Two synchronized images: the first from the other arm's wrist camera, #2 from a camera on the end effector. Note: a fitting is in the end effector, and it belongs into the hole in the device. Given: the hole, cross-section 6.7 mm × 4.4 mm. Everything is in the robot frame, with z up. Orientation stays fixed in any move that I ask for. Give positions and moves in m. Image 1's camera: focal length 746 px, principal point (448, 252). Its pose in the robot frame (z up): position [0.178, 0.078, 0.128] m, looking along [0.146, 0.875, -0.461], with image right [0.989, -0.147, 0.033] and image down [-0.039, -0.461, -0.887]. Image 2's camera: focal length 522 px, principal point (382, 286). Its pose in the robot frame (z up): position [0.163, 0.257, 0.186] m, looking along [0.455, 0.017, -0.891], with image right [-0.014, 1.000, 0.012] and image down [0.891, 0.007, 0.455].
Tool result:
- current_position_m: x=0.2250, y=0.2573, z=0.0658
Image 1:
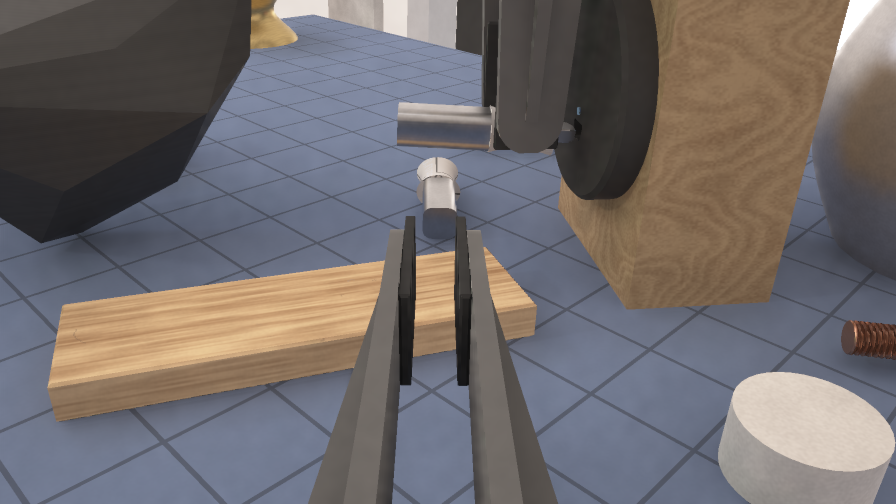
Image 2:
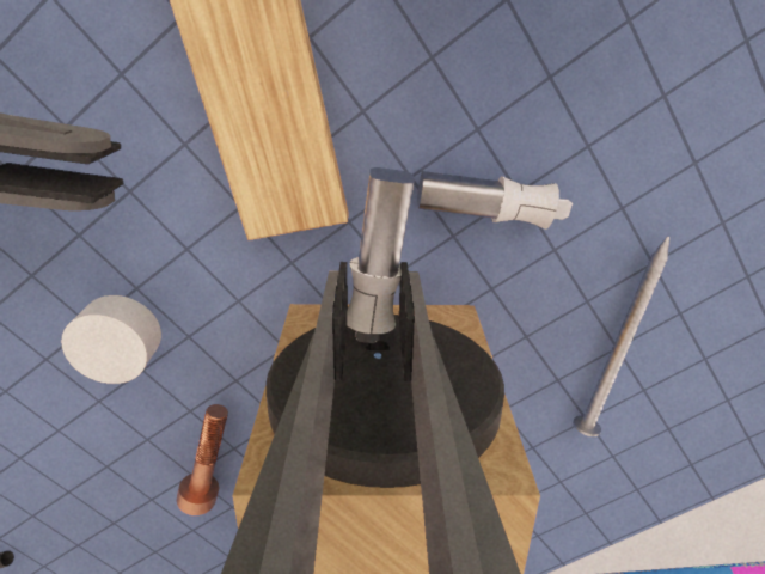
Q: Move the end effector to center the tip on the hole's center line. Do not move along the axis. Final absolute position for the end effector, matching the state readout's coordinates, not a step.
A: x=0.2250, y=0.2603, z=0.0657
